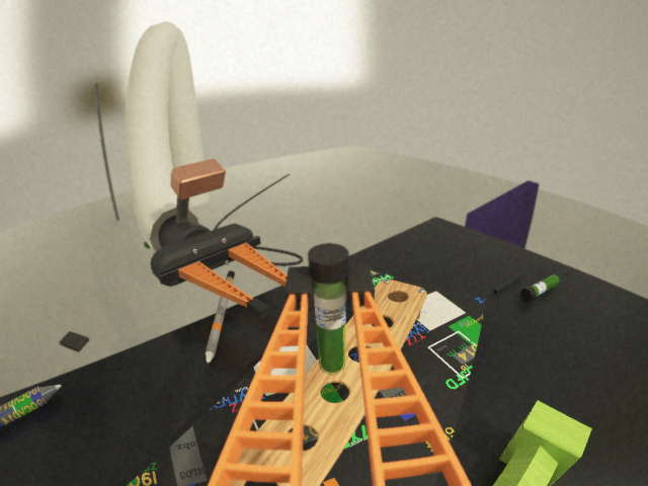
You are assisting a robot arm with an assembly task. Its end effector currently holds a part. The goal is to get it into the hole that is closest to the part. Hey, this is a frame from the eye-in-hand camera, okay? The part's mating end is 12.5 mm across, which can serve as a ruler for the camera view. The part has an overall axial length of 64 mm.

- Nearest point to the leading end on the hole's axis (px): (334,360)
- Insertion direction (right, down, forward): [0.01, 0.91, 0.42]
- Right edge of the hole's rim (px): (349,390)
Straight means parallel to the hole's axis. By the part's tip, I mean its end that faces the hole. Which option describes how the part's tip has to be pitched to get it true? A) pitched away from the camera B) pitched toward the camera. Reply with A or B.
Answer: B
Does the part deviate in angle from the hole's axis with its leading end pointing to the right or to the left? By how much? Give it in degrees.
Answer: Right, 1 degree
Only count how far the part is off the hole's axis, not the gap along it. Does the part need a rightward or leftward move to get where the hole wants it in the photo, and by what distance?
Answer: Rightward, 1 mm
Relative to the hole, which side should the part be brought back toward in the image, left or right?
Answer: Right
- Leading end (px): (332,365)
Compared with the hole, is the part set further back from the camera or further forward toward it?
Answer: Further forward
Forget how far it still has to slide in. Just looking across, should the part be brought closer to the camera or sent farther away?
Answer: farther away
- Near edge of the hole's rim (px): (334,402)
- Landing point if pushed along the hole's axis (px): (332,396)
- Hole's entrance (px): (334,390)
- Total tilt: 3 degrees
